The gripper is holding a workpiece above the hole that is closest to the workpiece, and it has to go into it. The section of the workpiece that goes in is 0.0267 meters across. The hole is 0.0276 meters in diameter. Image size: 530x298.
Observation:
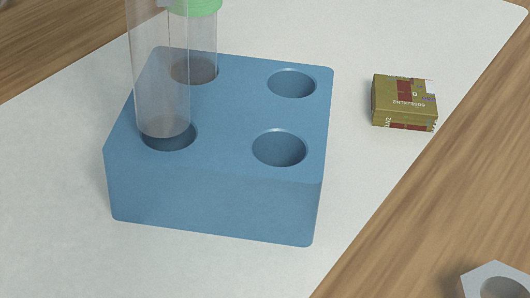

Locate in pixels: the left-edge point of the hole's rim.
(141, 133)
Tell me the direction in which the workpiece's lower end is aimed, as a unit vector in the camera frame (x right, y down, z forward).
[-0.06, 0.75, 0.65]
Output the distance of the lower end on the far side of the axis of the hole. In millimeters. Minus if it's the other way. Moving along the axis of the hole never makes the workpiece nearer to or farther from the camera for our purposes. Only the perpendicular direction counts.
-0.5
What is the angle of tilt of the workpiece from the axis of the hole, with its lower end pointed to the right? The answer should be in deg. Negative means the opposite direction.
0
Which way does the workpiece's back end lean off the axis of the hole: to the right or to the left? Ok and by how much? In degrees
0 degrees
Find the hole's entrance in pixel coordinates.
(168, 132)
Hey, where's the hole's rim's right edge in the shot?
(195, 130)
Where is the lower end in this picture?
(163, 122)
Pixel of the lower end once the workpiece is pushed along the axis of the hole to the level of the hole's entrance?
(164, 133)
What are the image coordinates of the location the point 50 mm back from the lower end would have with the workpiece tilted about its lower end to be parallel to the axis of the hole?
(158, 36)
